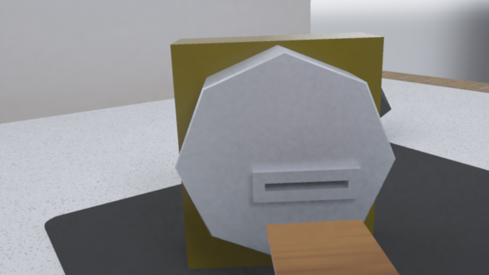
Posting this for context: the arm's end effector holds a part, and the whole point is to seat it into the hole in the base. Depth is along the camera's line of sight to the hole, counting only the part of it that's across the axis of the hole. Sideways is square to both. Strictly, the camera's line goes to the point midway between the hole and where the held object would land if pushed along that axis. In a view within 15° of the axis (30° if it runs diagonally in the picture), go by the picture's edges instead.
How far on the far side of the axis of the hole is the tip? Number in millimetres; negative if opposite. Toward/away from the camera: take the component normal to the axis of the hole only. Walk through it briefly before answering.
Tip at (313, 225), hole at (306, 185)
Gap along the axis ≈ 22.1 mm
Pushed straight in, it lands at (302, 194)
Its miss has a component of 6.9 px farther from the camera
Scale that way ≈ 2.69 px/mm
Offset = 6.9 / 2.69 = 2.6 mm
Final answer: 2.6

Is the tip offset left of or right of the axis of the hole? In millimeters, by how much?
2.4 mm left
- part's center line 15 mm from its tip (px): (325, 252)
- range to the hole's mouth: 15.1 cm
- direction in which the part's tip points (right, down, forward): [-0.05, -0.27, 0.96]
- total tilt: 2°
